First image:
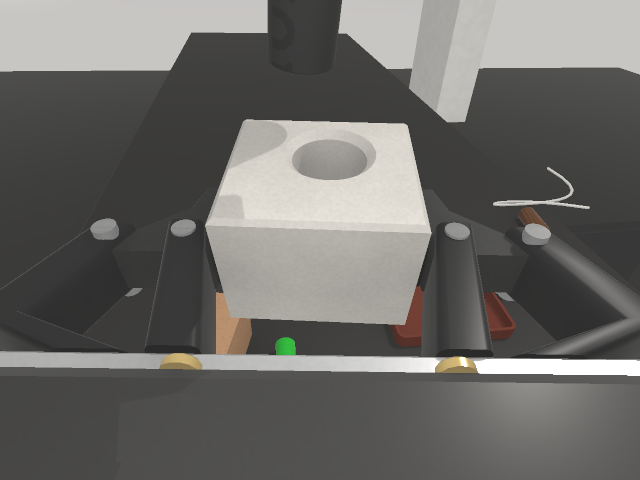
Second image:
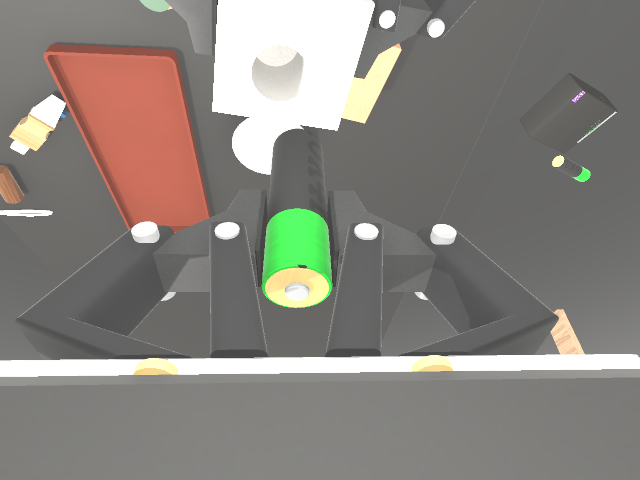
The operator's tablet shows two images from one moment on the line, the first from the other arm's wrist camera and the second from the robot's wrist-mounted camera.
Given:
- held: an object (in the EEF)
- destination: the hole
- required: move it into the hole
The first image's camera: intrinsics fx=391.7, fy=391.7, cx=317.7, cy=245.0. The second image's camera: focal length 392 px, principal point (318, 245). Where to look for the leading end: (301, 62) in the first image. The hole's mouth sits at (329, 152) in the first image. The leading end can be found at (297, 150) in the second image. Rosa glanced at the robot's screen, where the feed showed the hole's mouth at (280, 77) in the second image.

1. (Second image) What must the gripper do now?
Tilt the object's back end 5° to the right, pivoting on its leading end. Shift the object 1.7 mm to the left and 16.1 mm toward the viewer. Then slide it straight in.
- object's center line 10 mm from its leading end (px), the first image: (304, 9)
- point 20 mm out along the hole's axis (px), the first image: (332, 52)
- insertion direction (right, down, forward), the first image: [0.00, 0.70, 0.72]
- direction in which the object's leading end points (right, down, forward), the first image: [-0.09, 0.71, 0.70]
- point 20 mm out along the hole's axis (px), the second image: (285, 111)
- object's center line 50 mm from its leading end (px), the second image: (297, 289)
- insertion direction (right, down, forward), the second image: [-0.13, -0.72, 0.68]
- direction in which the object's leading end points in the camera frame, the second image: [-0.03, -0.73, 0.68]
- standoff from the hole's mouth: 12.6 mm
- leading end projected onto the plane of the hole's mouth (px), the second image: (294, 127)
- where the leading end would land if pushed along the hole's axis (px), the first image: (302, 117)
